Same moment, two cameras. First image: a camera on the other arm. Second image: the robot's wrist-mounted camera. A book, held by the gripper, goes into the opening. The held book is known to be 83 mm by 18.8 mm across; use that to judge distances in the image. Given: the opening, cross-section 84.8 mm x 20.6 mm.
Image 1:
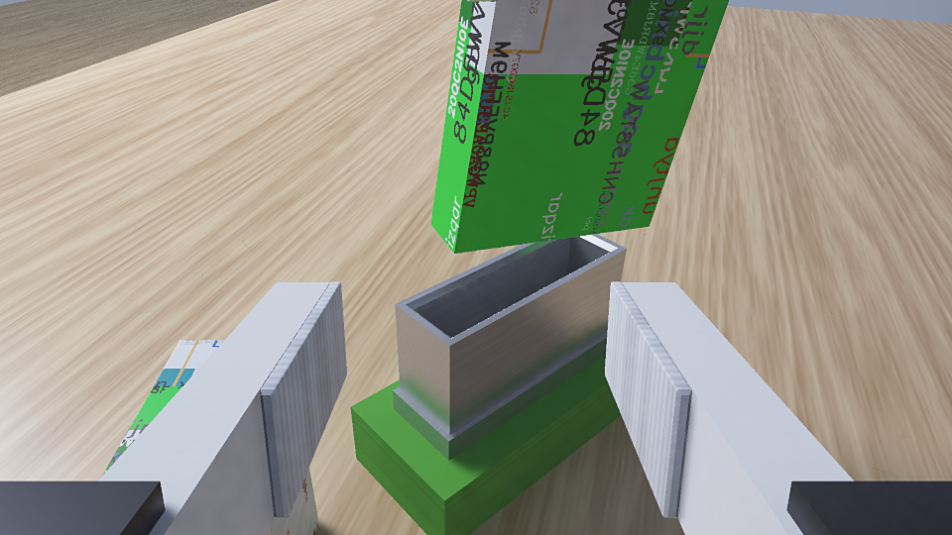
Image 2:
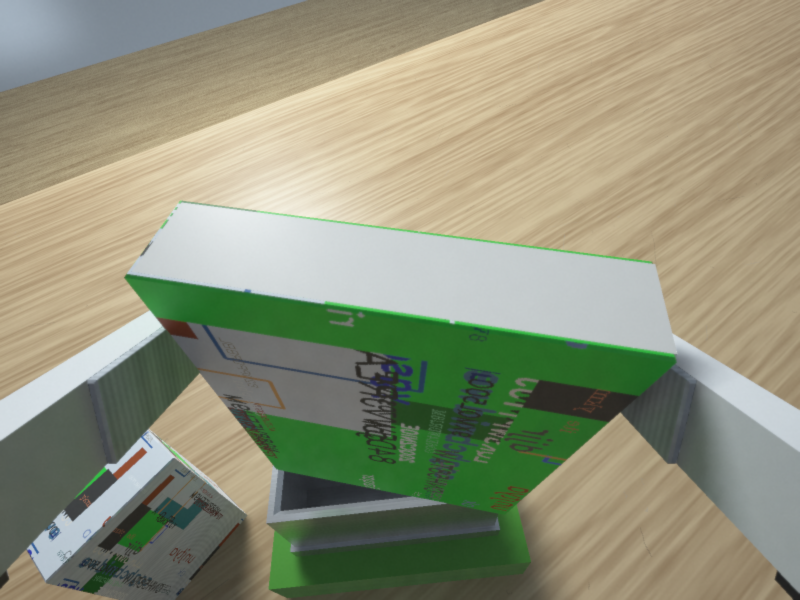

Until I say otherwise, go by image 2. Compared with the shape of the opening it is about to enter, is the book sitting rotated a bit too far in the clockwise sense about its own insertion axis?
Yes
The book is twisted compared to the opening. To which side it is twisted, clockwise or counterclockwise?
Clockwise
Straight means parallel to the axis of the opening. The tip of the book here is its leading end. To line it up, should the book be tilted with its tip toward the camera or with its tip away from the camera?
Tilt it 6° with its tip toward the camera.
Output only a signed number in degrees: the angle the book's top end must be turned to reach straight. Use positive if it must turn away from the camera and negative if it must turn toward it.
6
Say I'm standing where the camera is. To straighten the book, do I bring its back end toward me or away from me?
Away
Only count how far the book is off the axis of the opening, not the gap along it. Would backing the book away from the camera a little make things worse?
No
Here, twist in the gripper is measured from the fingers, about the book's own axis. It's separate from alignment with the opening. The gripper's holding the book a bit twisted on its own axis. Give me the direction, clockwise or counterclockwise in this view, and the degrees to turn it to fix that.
Counterclockwise, 10°
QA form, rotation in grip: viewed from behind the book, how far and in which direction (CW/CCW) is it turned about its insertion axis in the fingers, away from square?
10° CW
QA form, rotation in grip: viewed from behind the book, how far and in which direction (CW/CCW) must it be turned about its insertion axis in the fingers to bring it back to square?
10° CCW
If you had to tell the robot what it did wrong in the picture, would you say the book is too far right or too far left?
I'd say it's too far right.
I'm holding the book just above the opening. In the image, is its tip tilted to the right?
No
